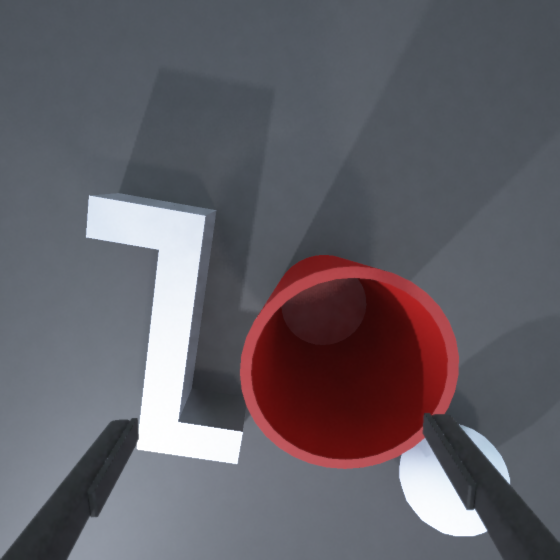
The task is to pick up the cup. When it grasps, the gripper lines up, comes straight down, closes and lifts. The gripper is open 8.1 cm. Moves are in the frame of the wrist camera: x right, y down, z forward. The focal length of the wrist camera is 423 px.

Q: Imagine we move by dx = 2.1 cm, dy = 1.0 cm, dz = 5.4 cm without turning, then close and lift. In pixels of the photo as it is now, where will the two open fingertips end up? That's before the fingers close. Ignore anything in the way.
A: (232, 406) and (428, 403)

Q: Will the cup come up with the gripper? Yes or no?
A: No
